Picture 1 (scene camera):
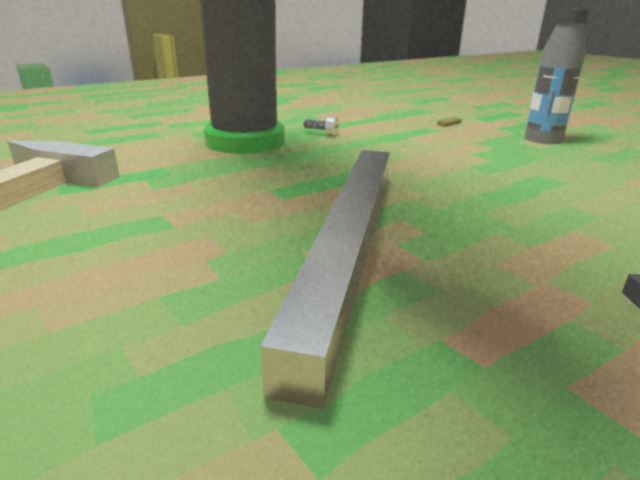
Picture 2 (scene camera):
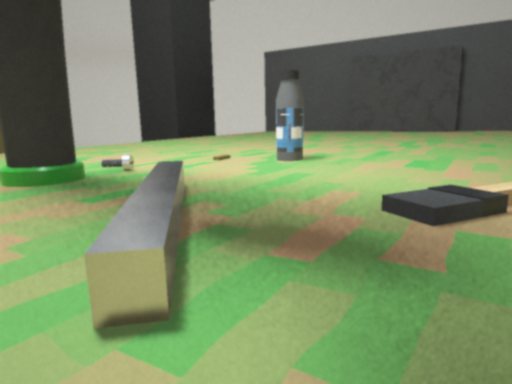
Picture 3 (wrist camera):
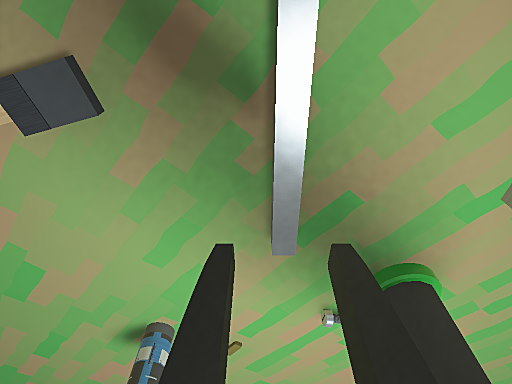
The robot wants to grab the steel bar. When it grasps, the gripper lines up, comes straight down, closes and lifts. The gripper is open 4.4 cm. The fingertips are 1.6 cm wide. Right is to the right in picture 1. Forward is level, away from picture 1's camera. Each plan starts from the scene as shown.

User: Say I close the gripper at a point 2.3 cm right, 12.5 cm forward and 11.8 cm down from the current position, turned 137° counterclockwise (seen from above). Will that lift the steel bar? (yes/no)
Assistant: no

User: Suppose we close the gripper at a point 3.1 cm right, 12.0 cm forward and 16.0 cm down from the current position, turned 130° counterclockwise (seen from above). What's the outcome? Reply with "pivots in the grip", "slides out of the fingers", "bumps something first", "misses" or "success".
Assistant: bumps something first

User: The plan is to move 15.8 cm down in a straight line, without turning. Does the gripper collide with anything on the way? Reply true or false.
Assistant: true

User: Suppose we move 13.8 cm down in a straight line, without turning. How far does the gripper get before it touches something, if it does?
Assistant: About 12.0 cm

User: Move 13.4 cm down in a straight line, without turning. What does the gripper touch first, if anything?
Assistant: The steel bar
